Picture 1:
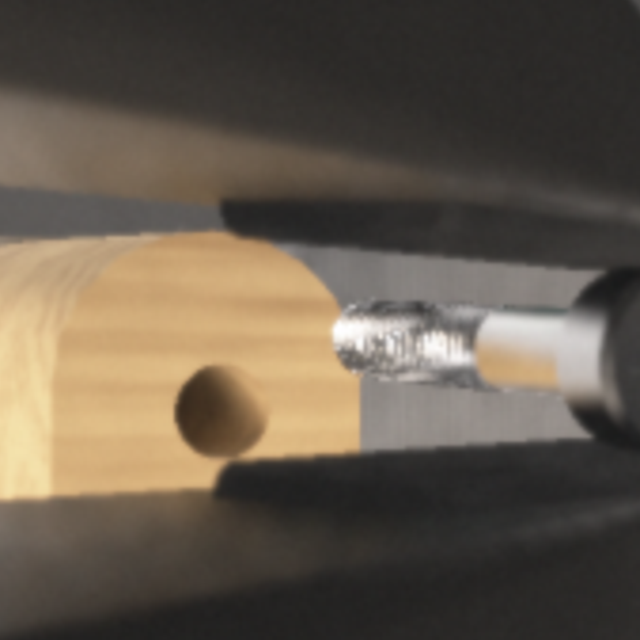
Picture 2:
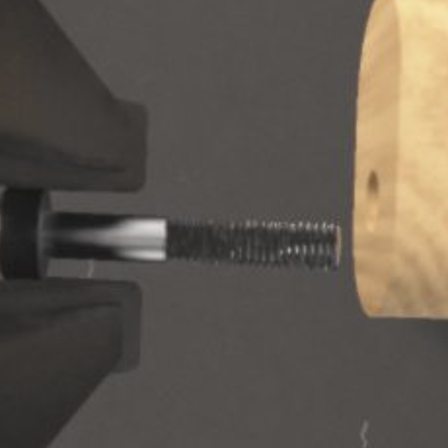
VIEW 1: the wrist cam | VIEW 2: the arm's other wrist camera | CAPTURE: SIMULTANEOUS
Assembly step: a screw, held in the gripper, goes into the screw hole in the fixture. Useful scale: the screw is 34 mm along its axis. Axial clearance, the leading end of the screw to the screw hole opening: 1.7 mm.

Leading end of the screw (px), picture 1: (367, 338)
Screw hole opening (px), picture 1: (223, 411)
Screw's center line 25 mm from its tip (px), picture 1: (583, 354)
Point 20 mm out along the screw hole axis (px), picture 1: (371, 430)
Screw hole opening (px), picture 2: (371, 200)
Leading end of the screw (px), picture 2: (336, 247)
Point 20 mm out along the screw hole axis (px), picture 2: (160, 192)
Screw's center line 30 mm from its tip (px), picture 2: (44, 234)
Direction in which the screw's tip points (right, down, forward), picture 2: [1.00, 0.04, 0.05]
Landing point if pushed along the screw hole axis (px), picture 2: (353, 248)
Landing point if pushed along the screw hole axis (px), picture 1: (355, 338)
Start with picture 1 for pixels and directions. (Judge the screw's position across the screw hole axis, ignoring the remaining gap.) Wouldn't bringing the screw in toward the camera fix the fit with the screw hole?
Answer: Yes
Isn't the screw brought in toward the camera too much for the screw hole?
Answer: No
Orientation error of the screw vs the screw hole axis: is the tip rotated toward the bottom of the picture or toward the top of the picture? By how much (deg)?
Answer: Up, 0.6°
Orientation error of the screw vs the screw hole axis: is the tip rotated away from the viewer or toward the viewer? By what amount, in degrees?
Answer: Toward, 0.7°
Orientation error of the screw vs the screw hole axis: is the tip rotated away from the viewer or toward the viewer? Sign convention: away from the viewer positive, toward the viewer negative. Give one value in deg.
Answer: -0.7
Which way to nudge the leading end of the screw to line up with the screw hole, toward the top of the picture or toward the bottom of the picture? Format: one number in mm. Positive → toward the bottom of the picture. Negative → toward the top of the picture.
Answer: +5.2
